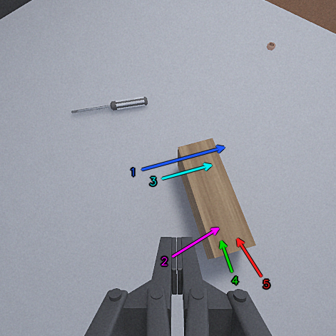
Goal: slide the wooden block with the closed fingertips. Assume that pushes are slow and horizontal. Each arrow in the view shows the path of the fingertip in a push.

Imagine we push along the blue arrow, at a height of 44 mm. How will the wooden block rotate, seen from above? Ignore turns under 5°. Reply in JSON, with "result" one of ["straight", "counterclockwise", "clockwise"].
{"result": "clockwise"}
